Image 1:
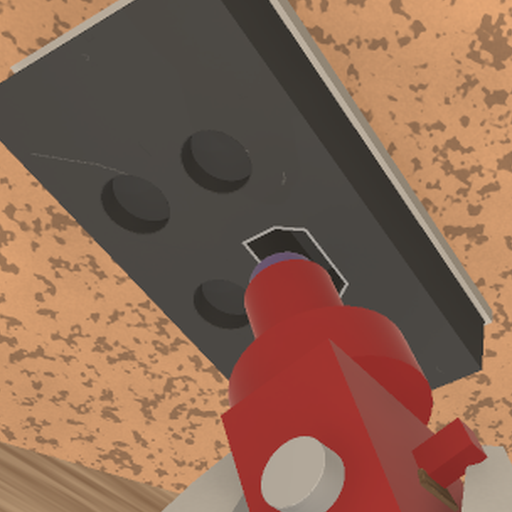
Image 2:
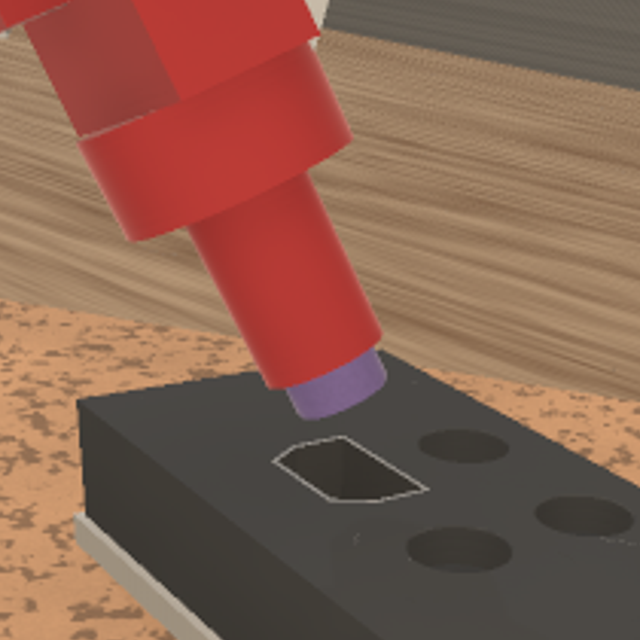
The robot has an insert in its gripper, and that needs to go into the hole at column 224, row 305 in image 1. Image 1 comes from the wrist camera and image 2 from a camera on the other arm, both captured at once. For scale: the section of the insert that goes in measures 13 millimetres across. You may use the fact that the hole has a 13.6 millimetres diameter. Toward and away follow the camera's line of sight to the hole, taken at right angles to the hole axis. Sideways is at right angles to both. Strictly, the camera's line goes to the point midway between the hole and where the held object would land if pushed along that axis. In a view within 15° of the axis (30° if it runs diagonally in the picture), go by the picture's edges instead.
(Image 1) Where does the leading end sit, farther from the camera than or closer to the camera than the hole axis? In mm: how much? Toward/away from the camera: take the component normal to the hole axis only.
23.9 mm closer
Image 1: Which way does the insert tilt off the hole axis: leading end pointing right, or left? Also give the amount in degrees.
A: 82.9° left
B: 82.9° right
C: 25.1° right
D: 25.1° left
D
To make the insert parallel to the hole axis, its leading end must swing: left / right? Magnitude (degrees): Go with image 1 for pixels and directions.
25.1° right
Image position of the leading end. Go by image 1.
x=282, y=278
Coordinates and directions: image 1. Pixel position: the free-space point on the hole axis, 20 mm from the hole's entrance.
x=193, y=363
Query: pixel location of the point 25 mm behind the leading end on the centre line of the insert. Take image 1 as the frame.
x=315, y=360
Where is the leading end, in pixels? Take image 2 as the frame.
x=344, y=396
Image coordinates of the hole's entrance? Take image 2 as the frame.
x=463, y=444
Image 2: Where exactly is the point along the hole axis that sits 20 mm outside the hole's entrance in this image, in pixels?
x=470, y=315
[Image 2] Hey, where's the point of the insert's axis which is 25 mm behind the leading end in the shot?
x=257, y=221
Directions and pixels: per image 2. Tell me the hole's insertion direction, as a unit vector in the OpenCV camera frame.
[-0.08, 0.88, 0.46]
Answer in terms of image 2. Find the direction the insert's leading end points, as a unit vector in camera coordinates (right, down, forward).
[0.37, 0.83, 0.42]
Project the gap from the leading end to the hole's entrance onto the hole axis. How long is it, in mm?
13.6 mm
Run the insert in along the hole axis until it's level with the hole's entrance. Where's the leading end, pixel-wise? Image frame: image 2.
x=342, y=490
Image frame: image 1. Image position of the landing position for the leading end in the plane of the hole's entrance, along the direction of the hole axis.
x=298, y=242
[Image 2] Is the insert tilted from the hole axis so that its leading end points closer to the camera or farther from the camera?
Closer
